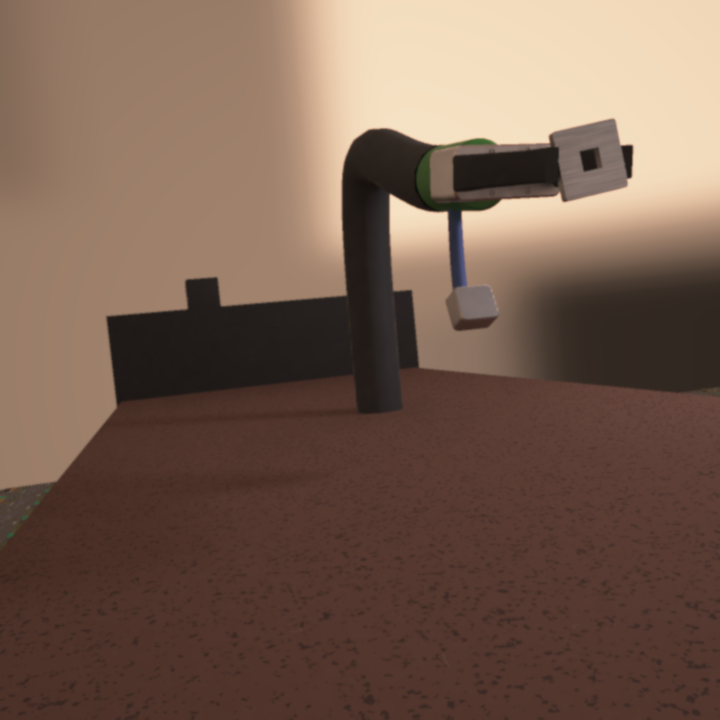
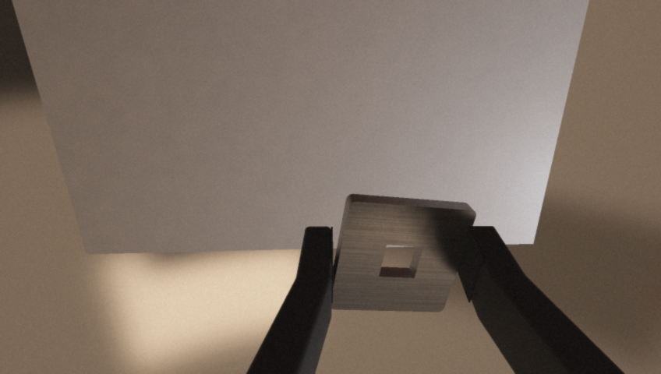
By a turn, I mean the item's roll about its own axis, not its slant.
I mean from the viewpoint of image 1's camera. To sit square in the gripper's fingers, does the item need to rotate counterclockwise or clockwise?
clockwise
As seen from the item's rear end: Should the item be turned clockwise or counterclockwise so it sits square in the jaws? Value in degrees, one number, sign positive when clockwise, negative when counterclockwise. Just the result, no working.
-9
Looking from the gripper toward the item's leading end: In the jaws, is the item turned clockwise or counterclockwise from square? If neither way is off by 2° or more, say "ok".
clockwise
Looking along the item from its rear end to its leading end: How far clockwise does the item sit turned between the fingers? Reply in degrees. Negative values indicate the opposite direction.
9
